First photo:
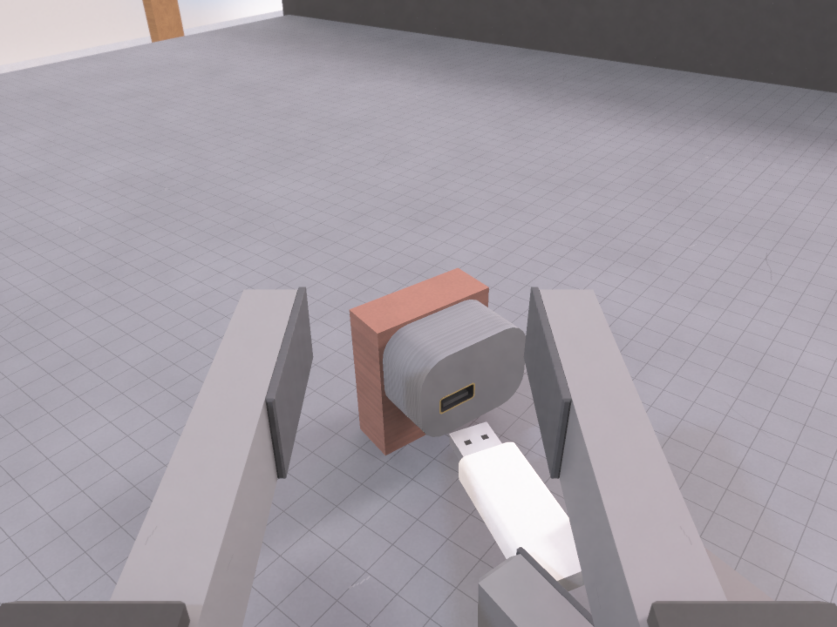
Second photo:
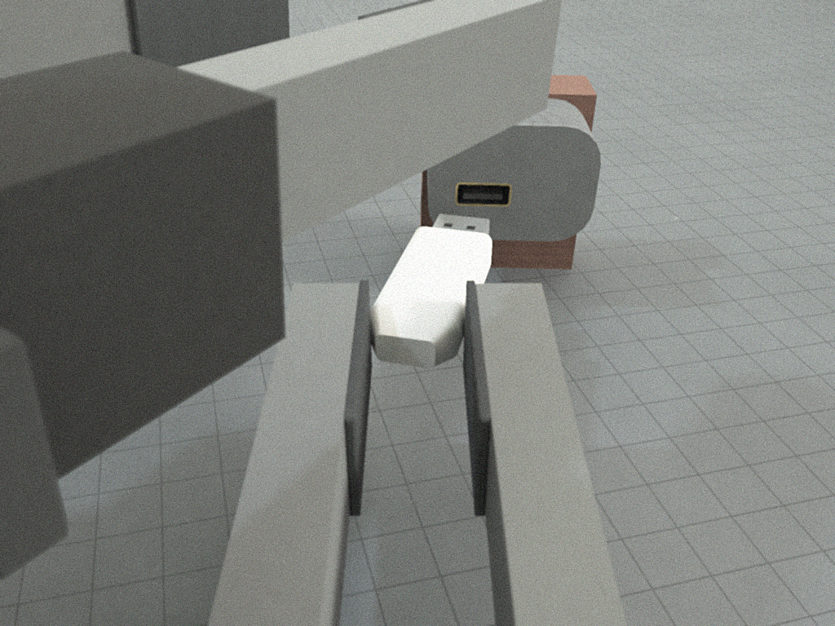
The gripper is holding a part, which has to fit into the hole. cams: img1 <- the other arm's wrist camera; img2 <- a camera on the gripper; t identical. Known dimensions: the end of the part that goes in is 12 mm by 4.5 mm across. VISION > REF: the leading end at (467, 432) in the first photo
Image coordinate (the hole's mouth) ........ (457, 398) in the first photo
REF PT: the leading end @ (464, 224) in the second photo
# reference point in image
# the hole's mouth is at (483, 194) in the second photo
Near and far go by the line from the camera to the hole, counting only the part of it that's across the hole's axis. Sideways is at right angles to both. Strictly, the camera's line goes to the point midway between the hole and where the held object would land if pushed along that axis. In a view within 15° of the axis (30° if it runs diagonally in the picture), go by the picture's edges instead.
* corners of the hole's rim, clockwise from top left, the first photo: (440, 399), (473, 383), (473, 396), (440, 413)
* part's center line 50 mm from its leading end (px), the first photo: (558, 570)
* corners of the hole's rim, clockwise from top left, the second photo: (457, 184), (510, 185), (508, 205), (456, 203)
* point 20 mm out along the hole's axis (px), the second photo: (489, 232)
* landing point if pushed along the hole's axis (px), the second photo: (461, 203)
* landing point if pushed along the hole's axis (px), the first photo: (444, 411)

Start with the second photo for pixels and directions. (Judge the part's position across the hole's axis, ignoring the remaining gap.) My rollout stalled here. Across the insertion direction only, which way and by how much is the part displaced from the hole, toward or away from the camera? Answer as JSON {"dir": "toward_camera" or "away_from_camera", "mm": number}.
{"dir": "away_from_camera", "mm": 2}

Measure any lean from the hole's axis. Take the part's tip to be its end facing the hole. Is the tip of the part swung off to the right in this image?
Yes.

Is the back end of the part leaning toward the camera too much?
Yes

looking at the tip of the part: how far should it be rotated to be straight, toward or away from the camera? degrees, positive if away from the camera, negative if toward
-3°

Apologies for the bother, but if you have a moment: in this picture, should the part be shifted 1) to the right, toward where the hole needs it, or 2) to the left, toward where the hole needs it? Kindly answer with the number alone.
1

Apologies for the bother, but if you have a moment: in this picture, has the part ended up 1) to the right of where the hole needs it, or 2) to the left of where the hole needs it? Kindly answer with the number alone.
2

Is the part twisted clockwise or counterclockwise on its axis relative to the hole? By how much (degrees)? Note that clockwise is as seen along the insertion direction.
counterclockwise, 2°

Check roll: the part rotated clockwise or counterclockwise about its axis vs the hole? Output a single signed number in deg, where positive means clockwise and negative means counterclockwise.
-2

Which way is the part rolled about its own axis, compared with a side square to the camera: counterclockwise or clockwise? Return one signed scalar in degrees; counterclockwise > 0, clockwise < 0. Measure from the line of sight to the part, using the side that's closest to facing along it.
21

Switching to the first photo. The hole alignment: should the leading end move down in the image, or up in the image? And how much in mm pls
up, 6 mm

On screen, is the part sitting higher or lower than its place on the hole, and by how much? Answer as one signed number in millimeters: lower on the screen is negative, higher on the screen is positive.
-6 mm

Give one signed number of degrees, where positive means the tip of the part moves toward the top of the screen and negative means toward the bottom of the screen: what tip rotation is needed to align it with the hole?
-11

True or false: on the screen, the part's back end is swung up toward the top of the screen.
False
